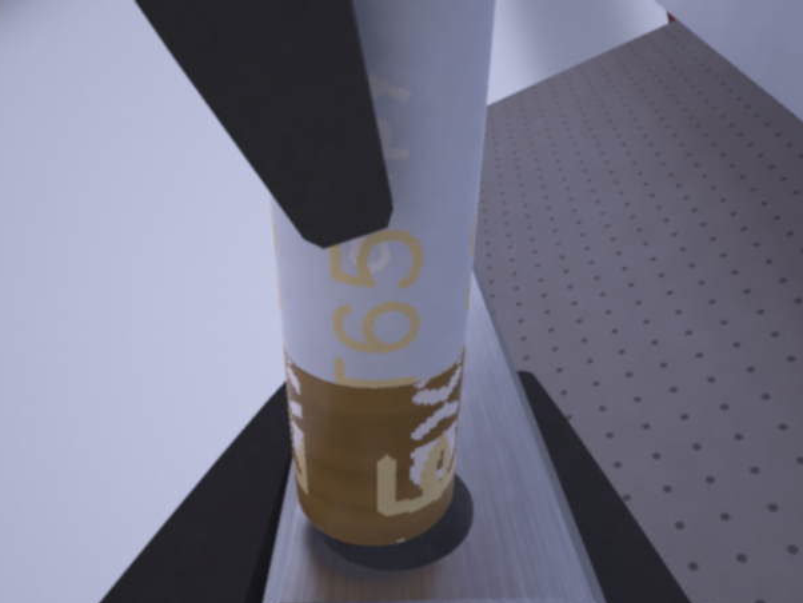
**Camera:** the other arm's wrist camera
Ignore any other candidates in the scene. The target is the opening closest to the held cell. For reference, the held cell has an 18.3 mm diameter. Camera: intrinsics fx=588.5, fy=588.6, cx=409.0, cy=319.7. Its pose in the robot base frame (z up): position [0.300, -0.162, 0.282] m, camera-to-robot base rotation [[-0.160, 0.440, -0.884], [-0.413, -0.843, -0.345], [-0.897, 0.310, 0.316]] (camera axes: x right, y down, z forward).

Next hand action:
Tilt the held cell's rear end 3° away from the camera, pivoting on its tip. Shift the held cell 2.2 mm right. Then push it straight in.

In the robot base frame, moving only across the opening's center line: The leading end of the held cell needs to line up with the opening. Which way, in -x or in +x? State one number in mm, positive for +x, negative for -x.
-0.2

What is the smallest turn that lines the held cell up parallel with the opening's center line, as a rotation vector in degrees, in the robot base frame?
[1, 1, 3]

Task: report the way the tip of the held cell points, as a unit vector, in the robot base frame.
[-0.05, -0.89, 0.45]

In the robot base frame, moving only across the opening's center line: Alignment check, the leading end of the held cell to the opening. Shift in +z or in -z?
-z
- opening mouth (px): [393, 504]
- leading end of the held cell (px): [375, 483]
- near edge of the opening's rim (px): [394, 570]
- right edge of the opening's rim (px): [473, 503]
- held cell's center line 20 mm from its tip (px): [375, 339]
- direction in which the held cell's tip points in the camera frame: [-0.03, 0.87, 0.50]
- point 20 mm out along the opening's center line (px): [395, 360]
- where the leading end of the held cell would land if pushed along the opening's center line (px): [375, 503]
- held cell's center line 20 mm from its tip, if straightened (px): [374, 334]
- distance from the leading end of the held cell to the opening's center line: 2.2 mm
